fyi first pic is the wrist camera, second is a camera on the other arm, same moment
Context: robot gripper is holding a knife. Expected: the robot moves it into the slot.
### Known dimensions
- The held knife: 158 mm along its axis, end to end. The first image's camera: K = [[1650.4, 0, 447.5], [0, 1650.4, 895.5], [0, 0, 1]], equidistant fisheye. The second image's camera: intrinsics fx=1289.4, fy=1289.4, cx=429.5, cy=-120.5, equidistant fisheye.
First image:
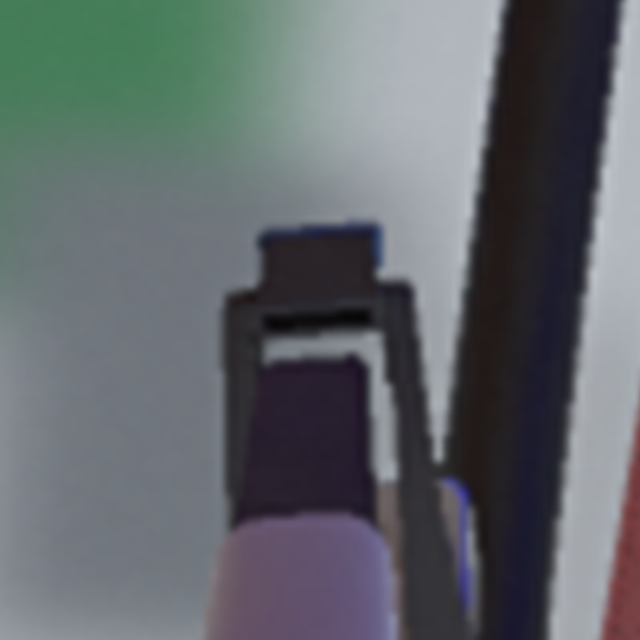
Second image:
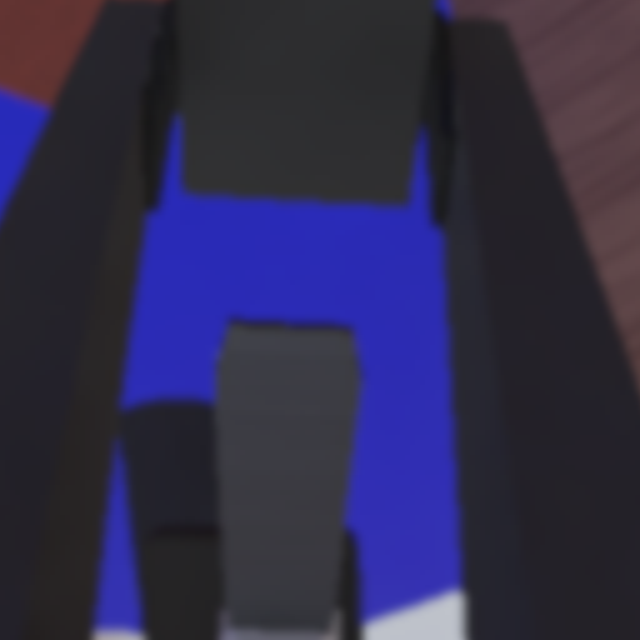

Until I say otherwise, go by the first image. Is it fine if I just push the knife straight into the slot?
Yes. It's lined up and straight, so push it straight in.
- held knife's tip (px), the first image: [315, 358]
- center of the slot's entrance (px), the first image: [317, 319]
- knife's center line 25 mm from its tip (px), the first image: [312, 419]
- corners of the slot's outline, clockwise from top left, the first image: [262, 314], [370, 306], [372, 325], [264, 333]
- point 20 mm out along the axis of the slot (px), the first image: [315, 360]
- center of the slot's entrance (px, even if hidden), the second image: [296, 179]
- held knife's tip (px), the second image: [290, 325]
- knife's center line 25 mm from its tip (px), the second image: [285, 463]
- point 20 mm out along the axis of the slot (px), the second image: [290, 330]
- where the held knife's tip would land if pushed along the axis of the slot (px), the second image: [296, 180]
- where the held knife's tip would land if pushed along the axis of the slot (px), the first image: [317, 320]
